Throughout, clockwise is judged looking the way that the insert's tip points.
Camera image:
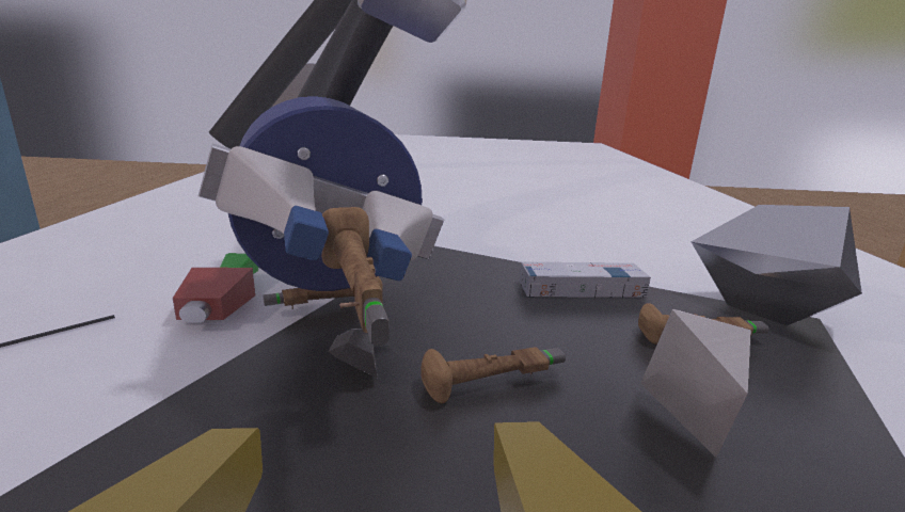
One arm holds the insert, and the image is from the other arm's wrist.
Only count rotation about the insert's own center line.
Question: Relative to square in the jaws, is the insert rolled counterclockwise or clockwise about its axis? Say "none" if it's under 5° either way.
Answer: Clockwise

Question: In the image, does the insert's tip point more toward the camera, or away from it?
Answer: Toward

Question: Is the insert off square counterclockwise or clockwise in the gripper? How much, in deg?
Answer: Clockwise, 20.0°
